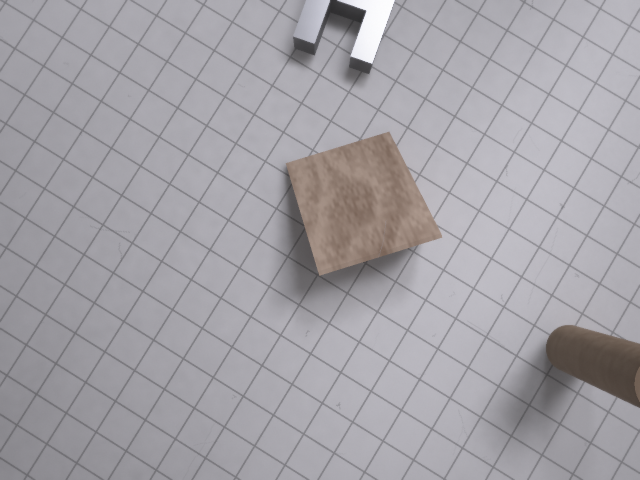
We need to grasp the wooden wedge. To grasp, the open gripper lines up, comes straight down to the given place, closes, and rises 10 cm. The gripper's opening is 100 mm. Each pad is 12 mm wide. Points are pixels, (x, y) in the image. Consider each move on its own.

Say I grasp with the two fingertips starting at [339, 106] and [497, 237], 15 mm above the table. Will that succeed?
No

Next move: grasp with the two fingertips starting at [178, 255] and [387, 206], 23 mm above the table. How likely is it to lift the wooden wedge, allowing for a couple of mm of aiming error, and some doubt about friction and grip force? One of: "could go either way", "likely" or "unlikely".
unlikely

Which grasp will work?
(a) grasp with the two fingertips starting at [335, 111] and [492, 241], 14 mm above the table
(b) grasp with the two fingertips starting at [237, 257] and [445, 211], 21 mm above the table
(b)
